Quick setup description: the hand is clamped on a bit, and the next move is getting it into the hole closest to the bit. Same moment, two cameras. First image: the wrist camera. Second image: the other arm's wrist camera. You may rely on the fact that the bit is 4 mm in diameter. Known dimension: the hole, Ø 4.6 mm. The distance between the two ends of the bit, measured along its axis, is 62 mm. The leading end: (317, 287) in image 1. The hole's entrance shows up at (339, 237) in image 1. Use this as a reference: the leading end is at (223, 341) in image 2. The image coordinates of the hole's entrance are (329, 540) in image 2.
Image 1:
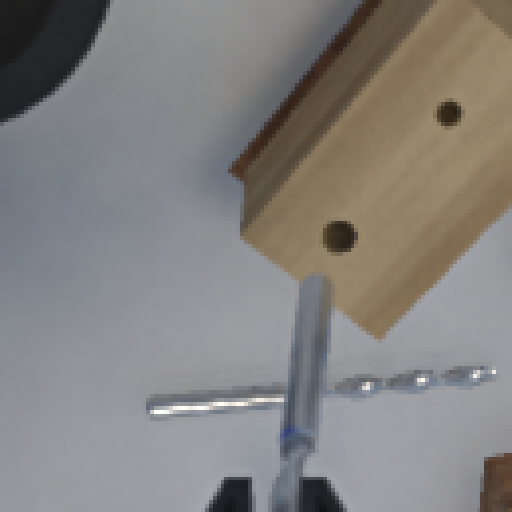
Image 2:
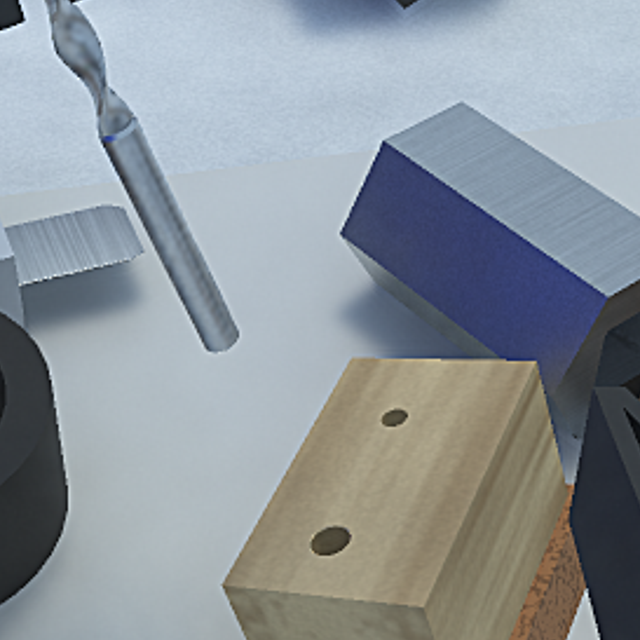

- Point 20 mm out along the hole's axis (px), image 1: (340, 312)
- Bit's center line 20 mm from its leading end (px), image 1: (303, 395)
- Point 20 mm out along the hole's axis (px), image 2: (277, 403)
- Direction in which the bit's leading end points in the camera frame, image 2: [0.36, 0.64, 0.68]
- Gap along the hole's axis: 25.5 mm
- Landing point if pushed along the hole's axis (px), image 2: (292, 516)
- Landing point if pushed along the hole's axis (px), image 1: (318, 191)
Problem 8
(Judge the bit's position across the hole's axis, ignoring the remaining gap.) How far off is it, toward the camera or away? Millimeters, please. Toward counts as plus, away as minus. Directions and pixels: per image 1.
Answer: +6.4 mm
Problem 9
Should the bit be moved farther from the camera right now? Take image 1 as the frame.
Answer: Yes
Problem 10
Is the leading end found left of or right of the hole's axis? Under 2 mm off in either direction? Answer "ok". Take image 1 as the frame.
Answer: Left
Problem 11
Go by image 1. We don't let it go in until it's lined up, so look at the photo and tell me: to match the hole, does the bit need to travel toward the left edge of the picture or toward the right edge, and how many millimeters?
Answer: Toward the right edge, 2.6 mm
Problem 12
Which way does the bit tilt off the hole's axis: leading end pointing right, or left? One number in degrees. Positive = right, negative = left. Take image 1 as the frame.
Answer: +4
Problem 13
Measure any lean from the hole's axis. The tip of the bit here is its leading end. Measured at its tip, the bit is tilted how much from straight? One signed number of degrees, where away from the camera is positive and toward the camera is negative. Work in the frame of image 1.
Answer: -5°
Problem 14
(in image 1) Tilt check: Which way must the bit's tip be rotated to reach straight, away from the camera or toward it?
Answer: The tip must be rotated 5° away from the camera.
